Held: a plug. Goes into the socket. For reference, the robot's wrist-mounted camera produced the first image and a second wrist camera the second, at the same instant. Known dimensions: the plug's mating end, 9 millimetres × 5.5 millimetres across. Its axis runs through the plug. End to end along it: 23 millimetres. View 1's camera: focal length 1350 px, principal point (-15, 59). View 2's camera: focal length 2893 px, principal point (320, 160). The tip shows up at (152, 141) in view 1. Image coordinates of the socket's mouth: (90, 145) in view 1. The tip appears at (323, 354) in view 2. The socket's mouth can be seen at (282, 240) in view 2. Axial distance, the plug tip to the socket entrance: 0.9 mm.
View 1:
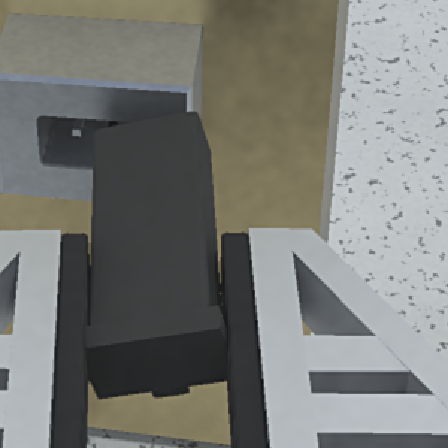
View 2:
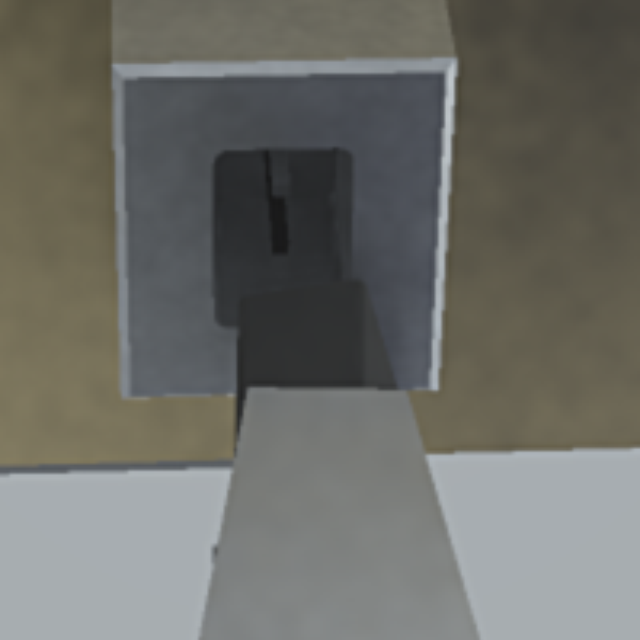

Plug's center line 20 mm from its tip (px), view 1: (156, 328)
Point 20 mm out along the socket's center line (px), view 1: (48, 314)
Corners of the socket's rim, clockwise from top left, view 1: (35, 115), (143, 123), (144, 174), (40, 166)
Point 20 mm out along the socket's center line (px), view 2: (311, 568)
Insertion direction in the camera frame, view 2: [-0.06, -0.57, 0.82]
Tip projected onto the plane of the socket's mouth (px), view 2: (321, 342)
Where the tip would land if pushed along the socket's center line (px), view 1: (153, 134)
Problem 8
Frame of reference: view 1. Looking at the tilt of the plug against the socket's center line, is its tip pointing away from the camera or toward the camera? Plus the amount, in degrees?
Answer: Toward, 2°
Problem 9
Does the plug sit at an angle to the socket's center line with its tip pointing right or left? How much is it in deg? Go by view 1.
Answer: Left, 8°
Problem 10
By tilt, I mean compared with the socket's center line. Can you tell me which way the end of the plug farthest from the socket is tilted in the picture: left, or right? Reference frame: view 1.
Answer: Right
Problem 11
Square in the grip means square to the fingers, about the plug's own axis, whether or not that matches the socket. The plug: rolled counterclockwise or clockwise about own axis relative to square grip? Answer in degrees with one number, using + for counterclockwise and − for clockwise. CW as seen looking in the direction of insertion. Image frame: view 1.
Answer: 14
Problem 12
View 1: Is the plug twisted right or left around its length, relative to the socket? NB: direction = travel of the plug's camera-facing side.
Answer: Left
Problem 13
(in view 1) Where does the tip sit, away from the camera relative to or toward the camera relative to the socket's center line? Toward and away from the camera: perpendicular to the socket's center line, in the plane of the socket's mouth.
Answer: Toward
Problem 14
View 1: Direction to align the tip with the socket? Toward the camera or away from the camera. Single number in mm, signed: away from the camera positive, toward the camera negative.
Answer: 3
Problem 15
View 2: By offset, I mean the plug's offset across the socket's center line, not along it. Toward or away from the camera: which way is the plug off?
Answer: Away from the camera
